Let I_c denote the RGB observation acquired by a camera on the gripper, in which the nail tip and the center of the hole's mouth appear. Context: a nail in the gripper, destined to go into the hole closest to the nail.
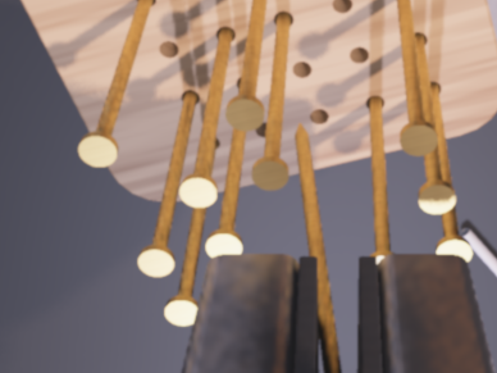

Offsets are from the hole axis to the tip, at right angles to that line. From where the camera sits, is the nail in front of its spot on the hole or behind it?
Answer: behind

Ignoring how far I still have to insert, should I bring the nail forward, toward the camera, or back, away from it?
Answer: I should bring it forward.

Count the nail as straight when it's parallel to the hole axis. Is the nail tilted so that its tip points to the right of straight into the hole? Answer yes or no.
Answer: no

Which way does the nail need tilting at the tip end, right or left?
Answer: Right
